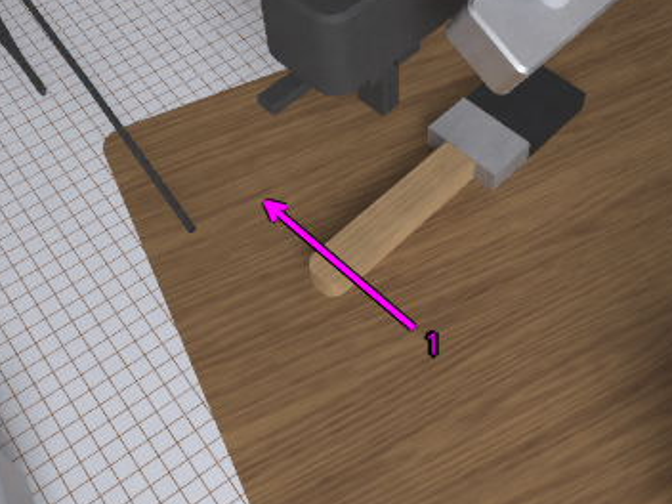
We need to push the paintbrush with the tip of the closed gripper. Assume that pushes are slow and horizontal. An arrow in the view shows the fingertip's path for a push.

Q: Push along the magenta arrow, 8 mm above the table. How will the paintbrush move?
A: It slides, and turns clockwise by about 30° (seen from above).
